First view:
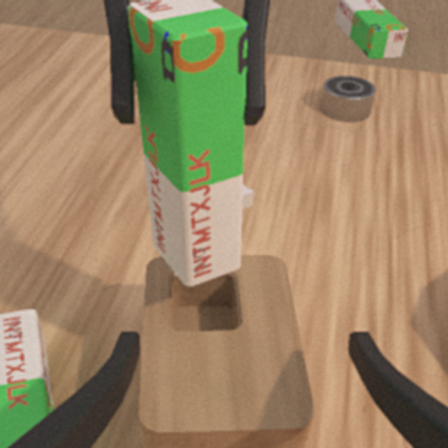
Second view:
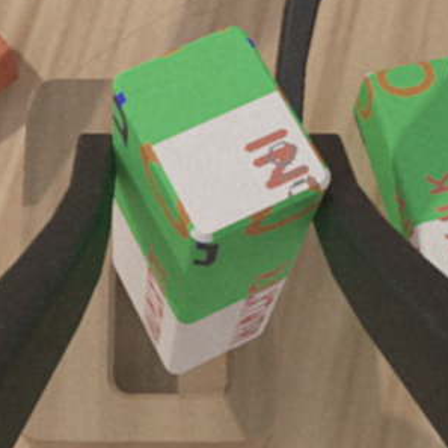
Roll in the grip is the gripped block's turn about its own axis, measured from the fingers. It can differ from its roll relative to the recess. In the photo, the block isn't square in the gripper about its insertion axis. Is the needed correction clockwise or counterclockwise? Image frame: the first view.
Clockwise
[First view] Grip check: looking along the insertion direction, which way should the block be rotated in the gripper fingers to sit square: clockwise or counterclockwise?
Clockwise
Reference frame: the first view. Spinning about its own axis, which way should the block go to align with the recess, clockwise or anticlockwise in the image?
It should go clockwise.
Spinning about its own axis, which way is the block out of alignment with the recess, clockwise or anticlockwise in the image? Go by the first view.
It's out anticlockwise.
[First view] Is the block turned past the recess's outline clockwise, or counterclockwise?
counterclockwise
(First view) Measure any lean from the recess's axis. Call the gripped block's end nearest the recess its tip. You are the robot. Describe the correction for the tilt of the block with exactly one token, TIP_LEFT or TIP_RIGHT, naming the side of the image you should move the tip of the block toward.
TIP_LEFT
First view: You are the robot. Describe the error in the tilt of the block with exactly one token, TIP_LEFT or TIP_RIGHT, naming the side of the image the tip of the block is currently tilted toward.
TIP_RIGHT
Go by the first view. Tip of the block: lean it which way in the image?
Left
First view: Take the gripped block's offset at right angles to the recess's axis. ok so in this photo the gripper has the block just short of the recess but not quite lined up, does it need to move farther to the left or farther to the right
farther to the right
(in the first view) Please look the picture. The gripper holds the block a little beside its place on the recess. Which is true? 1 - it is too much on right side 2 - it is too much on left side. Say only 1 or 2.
2
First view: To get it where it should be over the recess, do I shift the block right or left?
right
